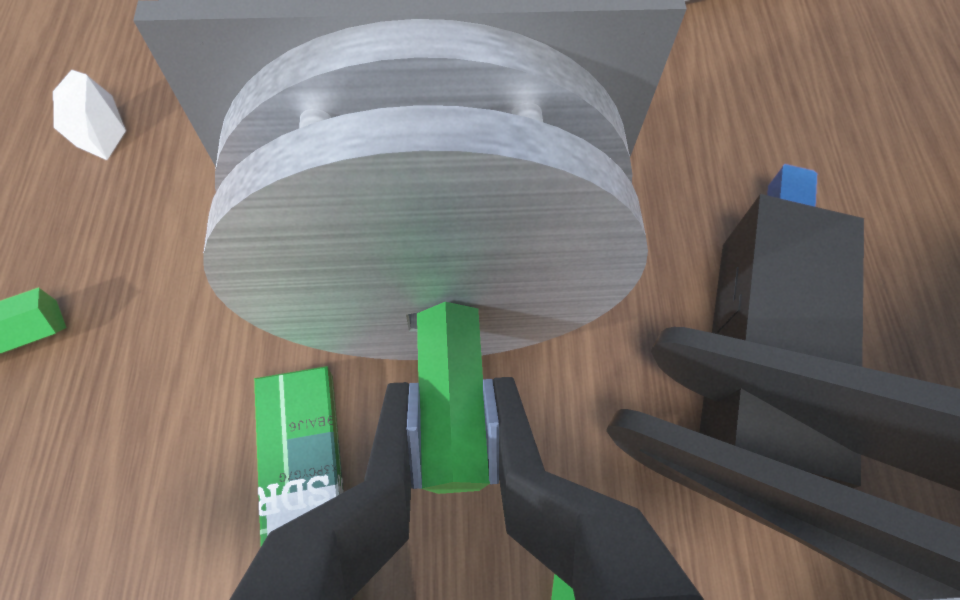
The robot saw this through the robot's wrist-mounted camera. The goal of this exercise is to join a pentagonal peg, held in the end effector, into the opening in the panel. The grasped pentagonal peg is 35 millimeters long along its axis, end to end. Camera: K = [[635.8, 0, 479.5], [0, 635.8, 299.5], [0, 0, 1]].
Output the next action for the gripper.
Twist the pentagonal peg 22.6° clockwise, as seen from its tail end. Move the pentagonal peg 0.003 m left and 0.005 m away from the camera. Then push it straight in.
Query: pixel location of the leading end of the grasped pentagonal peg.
(448, 315)
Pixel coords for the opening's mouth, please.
(436, 321)
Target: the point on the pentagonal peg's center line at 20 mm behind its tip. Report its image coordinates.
(452, 409)
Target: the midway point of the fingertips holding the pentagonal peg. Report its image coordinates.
(452, 409)
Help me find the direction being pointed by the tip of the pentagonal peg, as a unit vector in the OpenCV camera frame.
[-0.06, -0.90, 0.43]
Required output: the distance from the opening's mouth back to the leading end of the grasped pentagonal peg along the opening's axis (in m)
0.001
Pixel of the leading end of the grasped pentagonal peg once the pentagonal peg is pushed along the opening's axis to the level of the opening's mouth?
(448, 311)
